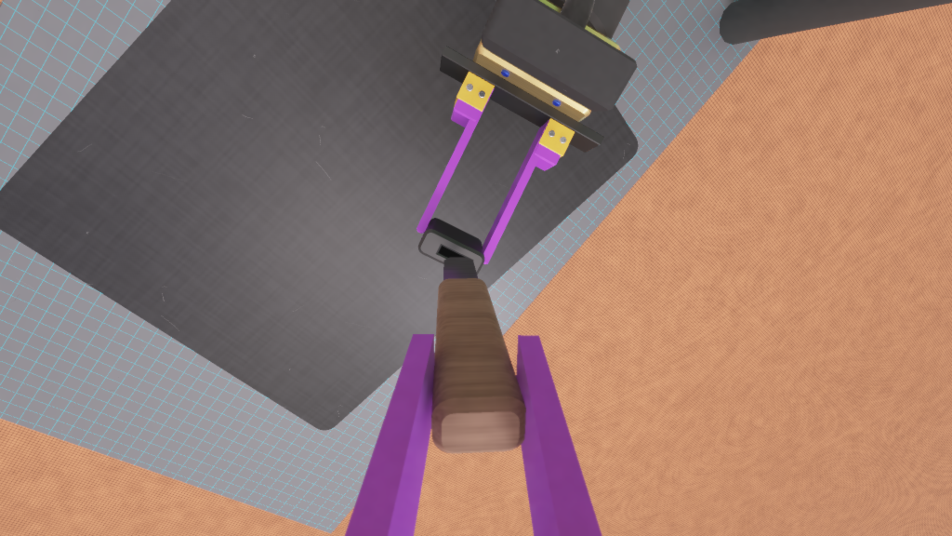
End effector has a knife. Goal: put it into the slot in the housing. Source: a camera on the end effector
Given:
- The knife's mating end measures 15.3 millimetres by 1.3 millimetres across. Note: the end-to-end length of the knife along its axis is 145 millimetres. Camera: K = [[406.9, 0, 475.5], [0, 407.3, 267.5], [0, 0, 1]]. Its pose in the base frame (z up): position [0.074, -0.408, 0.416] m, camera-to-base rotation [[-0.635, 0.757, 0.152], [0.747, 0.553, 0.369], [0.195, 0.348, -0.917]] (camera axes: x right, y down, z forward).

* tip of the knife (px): (458, 257)
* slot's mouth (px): (454, 256)
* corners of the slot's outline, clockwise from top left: (441, 245), (471, 260), (467, 267), (437, 253)
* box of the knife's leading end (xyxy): [449, 257, 466, 258]
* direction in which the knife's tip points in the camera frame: [-0.07, -0.26, 0.96]
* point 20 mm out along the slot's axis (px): (454, 266)
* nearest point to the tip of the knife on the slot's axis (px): (454, 260)
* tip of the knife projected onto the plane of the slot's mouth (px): (458, 254)

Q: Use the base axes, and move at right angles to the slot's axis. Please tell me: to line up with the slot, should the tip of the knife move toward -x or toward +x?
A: +x

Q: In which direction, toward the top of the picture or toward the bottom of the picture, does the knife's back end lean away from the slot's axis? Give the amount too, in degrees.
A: 1° up

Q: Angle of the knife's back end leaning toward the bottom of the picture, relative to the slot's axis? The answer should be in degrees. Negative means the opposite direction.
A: -1

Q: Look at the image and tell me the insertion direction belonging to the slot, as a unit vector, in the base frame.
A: [-0.04, 0.18, -0.98]

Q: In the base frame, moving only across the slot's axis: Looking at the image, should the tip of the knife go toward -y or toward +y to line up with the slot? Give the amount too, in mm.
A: 0.5 mm -y

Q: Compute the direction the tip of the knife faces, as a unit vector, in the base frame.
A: [0.00, 0.16, -0.99]

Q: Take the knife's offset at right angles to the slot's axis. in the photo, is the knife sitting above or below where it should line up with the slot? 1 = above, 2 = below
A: 1

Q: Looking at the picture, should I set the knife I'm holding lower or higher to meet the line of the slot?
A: lower

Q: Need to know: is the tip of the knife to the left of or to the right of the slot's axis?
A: right

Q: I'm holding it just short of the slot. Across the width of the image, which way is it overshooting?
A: To the right.

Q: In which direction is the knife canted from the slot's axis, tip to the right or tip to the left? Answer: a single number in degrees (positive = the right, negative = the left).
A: -2

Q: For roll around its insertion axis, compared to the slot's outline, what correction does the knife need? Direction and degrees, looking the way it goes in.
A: Clockwise 27°

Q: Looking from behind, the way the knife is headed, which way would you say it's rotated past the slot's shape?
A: Counterclockwise.
